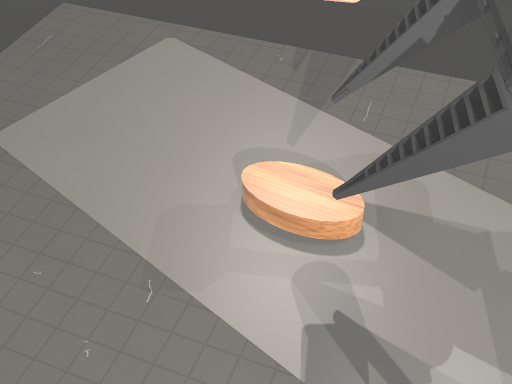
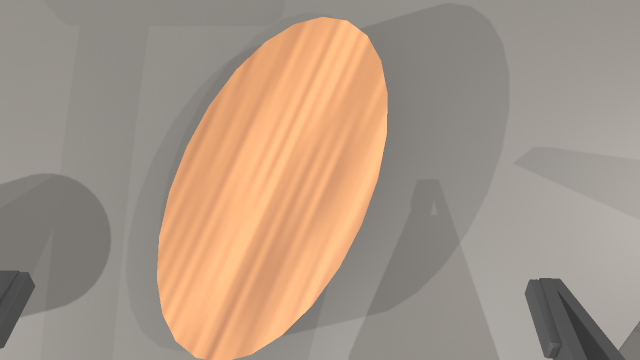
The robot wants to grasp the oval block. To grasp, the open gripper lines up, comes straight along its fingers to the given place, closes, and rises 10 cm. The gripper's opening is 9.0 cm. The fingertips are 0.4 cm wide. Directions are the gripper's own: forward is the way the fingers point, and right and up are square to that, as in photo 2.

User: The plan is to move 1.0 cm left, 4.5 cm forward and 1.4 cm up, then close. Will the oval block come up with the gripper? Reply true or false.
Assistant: false
